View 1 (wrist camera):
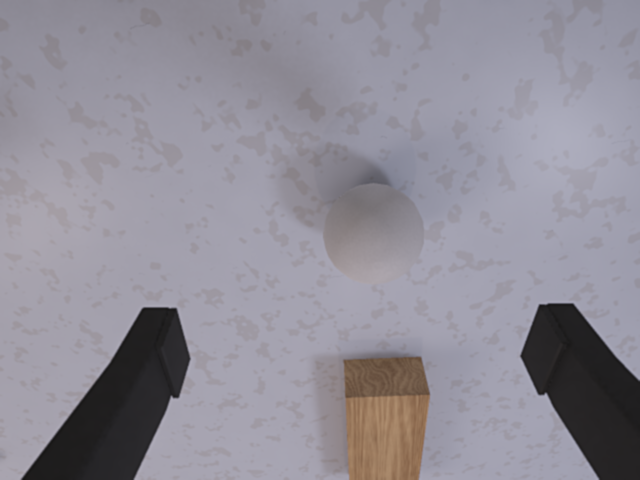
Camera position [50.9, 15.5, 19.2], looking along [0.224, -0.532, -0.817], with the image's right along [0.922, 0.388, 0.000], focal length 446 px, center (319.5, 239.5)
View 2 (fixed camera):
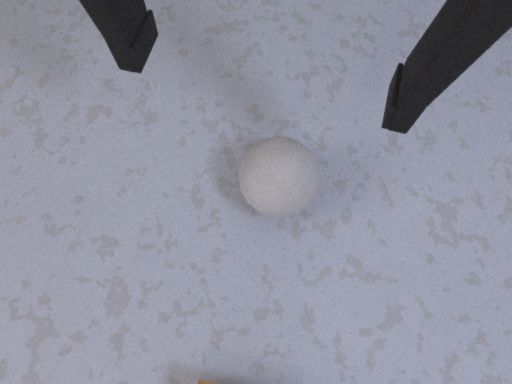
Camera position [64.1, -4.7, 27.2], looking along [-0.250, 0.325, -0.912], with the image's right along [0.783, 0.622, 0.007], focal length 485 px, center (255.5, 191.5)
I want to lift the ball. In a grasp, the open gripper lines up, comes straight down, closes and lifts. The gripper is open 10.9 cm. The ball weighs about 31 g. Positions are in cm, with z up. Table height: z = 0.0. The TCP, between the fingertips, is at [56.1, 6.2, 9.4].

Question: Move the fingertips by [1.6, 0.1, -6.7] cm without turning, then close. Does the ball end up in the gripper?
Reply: Yes.

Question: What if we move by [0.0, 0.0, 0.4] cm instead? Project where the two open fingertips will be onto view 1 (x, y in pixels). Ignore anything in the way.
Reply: [181, 344] and [533, 341]

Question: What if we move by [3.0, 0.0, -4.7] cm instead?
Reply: [284, 268] and [544, 266]

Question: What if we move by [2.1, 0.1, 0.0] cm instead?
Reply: [248, 349] and [582, 346]
